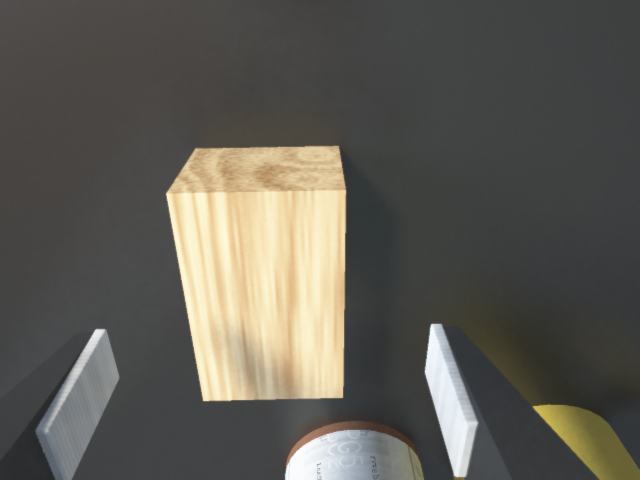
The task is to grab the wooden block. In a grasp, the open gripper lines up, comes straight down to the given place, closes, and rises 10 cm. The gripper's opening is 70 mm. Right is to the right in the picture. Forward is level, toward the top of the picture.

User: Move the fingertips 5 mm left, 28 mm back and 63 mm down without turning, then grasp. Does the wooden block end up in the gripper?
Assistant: Yes
